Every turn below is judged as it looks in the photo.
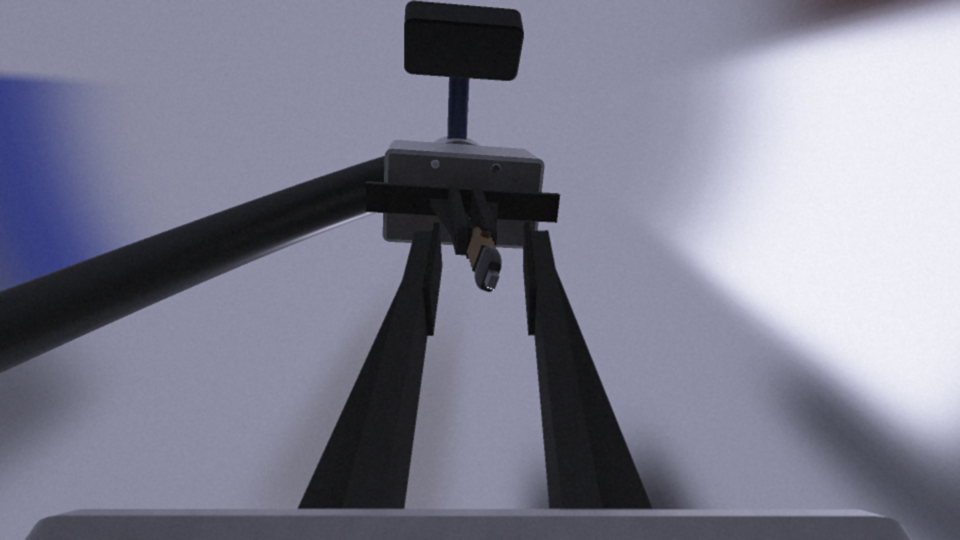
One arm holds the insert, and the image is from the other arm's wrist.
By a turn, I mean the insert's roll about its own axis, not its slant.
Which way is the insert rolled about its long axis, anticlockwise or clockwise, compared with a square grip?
Clockwise

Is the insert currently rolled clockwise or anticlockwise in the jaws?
Clockwise
